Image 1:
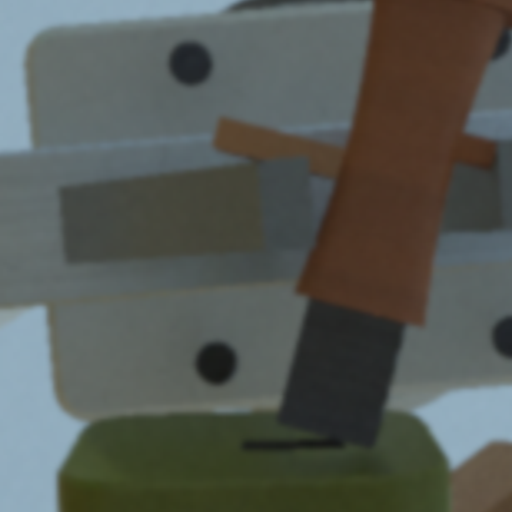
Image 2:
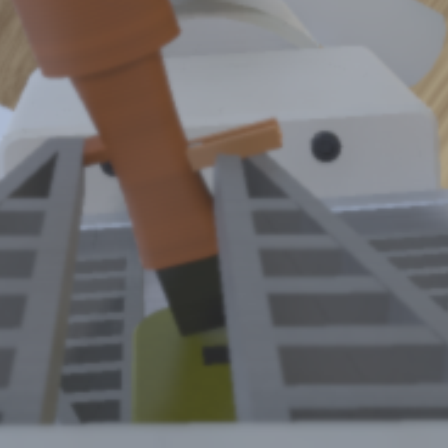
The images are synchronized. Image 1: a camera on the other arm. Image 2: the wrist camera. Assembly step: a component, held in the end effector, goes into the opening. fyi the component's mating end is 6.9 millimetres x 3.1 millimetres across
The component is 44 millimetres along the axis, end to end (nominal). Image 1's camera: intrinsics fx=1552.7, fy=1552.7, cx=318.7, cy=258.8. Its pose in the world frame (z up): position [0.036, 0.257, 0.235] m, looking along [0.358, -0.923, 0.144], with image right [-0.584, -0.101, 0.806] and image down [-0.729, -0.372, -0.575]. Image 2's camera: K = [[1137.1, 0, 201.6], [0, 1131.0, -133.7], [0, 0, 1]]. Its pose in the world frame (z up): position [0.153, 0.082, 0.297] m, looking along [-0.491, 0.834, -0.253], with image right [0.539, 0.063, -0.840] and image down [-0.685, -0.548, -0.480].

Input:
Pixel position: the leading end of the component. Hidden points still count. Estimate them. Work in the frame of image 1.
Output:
[325, 435]
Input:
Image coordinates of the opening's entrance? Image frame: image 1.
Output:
[293, 444]
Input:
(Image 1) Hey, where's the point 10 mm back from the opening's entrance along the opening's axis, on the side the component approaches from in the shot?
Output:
[290, 306]
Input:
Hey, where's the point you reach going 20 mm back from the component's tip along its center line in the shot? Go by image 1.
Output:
[399, 157]
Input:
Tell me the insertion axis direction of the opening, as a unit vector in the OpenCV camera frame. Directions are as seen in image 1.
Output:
[0.02, 1.00, 0.08]
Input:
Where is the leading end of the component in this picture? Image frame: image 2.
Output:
[214, 320]
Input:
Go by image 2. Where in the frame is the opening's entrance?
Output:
[239, 353]
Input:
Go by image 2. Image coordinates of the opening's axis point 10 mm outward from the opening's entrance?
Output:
[235, 257]
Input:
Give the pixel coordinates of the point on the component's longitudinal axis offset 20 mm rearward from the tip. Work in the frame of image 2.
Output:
[149, 152]
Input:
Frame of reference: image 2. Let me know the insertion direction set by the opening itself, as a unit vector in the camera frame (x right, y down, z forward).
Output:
[0.05, 0.99, 0.11]
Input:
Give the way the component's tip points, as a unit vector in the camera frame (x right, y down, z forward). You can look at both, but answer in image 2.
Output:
[0.32, 0.92, 0.23]
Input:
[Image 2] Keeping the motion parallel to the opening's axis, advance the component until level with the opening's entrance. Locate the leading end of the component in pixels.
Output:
[215, 333]
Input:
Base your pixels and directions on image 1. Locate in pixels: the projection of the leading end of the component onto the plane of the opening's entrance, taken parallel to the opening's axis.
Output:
[326, 455]
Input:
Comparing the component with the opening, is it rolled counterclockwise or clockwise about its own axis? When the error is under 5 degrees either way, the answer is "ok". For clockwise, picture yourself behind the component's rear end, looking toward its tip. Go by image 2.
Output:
Clockwise
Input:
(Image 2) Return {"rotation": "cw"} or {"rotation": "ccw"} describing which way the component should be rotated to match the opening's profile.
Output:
{"rotation": "ccw"}
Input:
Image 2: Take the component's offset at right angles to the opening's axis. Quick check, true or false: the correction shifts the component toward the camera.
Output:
True
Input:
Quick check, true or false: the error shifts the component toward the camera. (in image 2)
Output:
False
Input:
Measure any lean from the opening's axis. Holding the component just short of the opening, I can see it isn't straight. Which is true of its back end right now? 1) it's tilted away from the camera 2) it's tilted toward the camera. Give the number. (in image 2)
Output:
2
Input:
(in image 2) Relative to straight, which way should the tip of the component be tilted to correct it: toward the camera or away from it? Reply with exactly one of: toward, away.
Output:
toward
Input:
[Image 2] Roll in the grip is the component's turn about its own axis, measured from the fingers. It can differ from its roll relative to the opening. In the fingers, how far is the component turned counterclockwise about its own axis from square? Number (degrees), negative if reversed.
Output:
-7
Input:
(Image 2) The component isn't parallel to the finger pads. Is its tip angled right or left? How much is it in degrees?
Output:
20 degrees right
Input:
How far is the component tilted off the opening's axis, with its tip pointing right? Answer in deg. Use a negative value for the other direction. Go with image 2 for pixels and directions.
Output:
+16
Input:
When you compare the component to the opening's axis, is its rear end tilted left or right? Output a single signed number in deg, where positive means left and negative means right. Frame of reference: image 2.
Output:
+16
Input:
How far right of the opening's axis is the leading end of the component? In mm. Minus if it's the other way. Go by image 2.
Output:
-2
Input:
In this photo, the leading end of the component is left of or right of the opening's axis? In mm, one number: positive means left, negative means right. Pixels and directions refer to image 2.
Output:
+2
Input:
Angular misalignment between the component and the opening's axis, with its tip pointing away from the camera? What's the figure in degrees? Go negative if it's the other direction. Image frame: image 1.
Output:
-7
